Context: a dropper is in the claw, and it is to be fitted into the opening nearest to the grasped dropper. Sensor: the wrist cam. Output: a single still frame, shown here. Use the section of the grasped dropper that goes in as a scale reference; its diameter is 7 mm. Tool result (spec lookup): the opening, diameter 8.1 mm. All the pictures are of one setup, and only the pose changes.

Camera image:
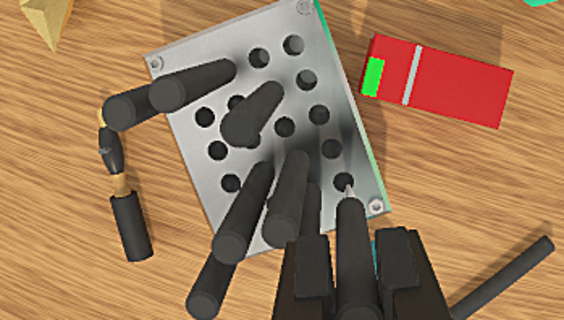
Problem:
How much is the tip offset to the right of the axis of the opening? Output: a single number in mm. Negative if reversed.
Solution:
1.6

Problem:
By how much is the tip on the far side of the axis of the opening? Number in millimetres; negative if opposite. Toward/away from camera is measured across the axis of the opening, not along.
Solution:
1.2

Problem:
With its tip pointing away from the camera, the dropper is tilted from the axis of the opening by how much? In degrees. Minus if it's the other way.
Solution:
2
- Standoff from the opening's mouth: 1.4 mm

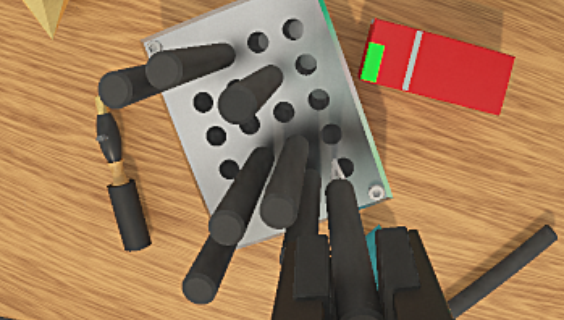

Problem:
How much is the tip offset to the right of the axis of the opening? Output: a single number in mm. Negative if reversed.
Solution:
-3.4

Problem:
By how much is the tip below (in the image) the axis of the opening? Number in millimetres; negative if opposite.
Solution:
-3.0

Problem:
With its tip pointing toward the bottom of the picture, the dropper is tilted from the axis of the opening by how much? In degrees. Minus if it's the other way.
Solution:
-5

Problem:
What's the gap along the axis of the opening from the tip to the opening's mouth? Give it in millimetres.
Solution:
Unclear from nearly end-on: probably 0 to 6 mm. A look from the side would settle it.

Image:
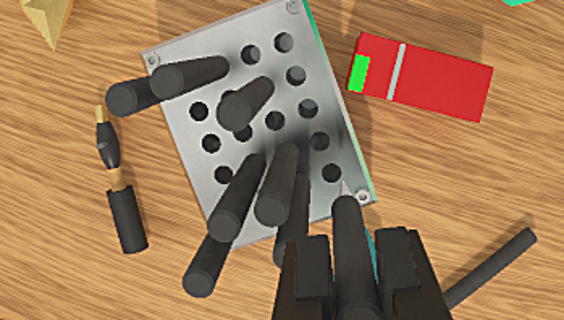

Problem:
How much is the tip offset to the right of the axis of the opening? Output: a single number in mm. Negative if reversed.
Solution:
4.0

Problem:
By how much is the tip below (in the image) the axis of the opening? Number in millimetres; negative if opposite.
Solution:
0.8

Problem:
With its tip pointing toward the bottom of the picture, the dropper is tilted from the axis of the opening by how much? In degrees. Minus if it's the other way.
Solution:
0

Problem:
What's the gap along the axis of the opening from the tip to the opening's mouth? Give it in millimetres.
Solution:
Unclear from nearly end-on: probably 0 to 18 mm. A look from the side would settle it.
